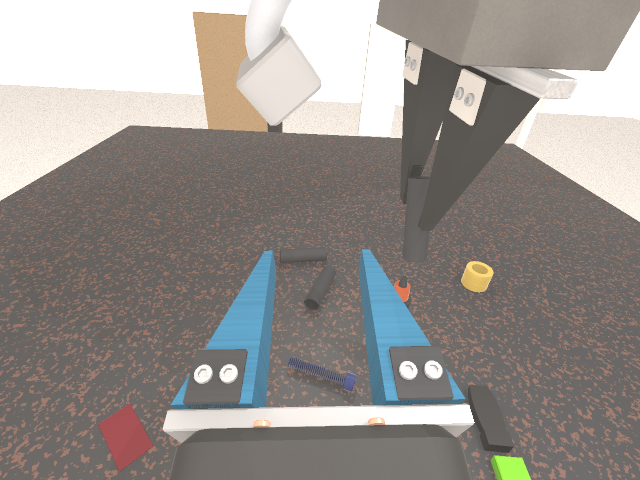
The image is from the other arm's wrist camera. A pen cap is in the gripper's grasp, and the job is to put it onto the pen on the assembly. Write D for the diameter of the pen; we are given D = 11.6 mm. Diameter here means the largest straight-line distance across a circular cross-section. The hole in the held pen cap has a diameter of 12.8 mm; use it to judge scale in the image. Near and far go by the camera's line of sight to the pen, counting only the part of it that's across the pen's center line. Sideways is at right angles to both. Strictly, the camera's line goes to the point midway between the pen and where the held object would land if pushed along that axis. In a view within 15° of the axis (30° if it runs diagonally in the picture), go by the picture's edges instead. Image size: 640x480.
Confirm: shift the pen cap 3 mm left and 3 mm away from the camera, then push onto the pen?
Not yet. That move goes the wrong way. Tilt the pen cap's back end 9 degrees right and 15 degrees toward the camera, pivoting on its lower end. Shift the pen cap 3 mm left and 3 mm toward the camera. Then guide it straight on.
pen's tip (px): [404, 277]
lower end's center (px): [414, 258]
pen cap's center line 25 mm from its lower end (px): [417, 220]
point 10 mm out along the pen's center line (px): [407, 265]
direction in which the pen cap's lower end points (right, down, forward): [0.00, 0.96, 0.29]
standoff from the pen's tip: 15 mm
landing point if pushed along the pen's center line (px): [409, 275]
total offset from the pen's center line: 4 mm
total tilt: 18 degrees
